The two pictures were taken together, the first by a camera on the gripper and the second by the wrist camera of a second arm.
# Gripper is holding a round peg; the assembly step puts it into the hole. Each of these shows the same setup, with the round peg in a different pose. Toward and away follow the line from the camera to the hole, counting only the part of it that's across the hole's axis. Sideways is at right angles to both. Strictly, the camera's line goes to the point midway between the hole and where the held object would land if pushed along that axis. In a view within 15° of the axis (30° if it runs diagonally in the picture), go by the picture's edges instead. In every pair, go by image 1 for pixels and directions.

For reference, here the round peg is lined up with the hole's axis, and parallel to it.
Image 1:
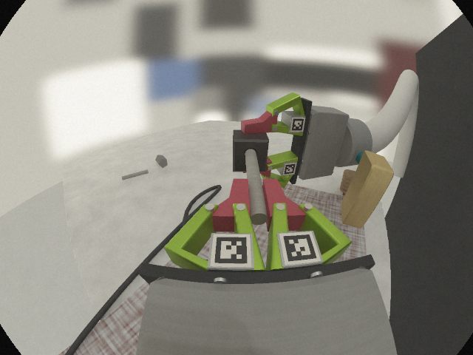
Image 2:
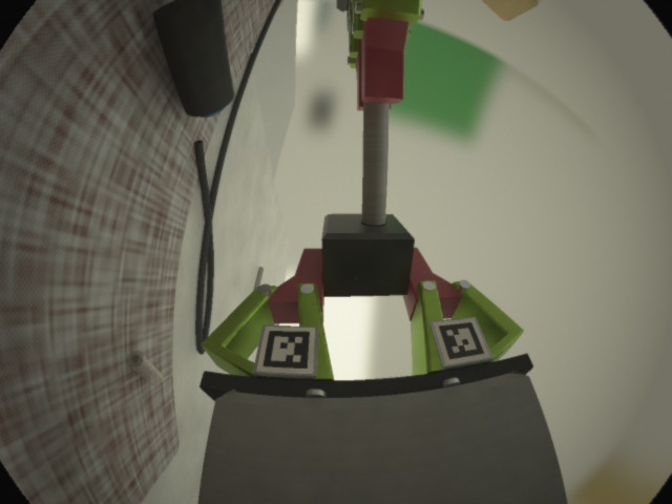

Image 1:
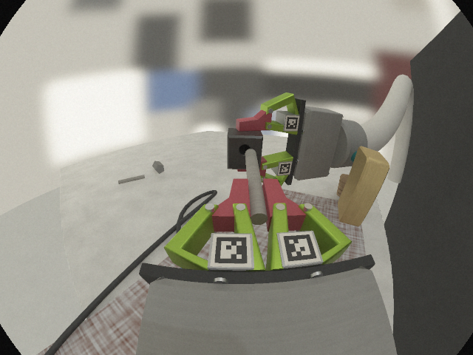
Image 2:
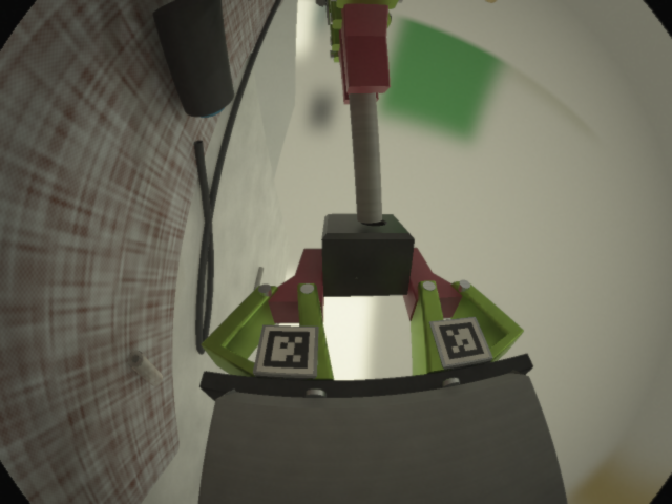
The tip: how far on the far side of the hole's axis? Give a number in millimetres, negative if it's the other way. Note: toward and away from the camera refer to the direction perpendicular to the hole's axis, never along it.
+3.1

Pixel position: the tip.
(250, 153)

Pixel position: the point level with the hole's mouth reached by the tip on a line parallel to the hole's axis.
(250, 152)

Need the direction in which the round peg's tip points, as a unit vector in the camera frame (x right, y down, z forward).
[-0.01, -0.59, 0.80]

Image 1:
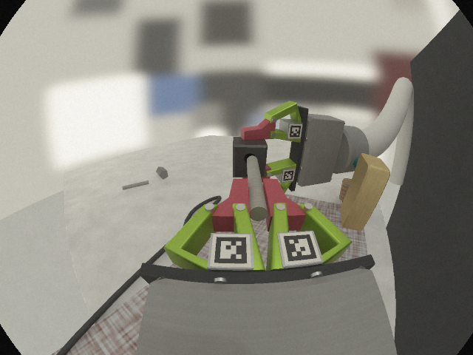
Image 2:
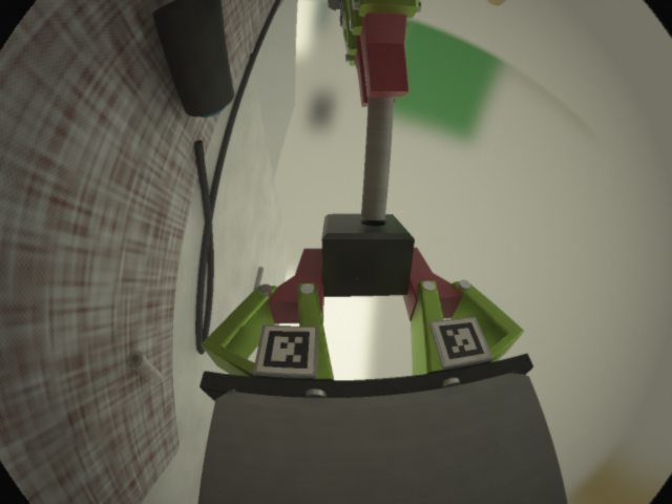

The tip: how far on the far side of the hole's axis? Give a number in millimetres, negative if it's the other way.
+0.8

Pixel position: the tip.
(252, 160)

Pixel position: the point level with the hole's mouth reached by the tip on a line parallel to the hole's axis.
(251, 159)

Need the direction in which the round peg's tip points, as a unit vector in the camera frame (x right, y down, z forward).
[0.02, -0.47, 0.88]

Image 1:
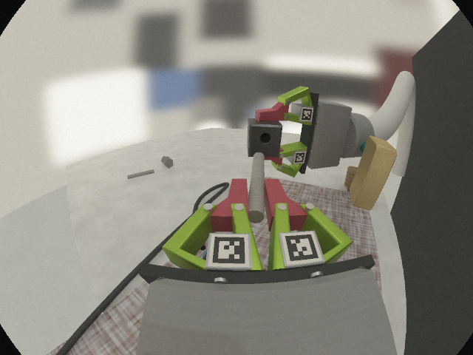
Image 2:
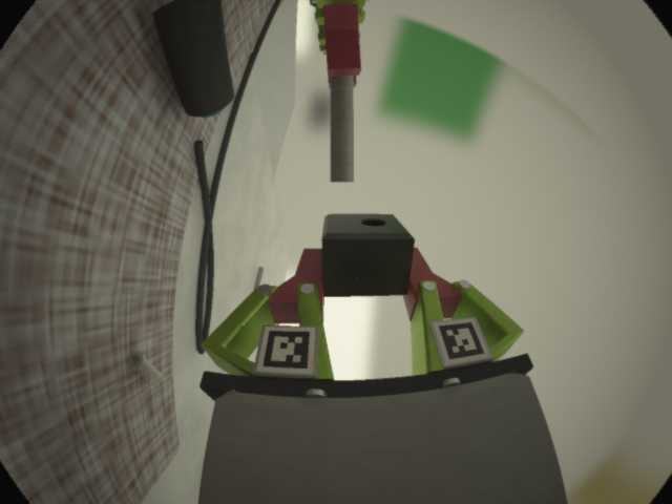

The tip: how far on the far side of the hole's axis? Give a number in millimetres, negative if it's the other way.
+8.9

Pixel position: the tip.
(258, 157)

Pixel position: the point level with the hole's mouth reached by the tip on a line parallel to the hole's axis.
(257, 150)

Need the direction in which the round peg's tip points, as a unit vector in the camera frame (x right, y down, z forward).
[0.12, -0.54, 0.83]
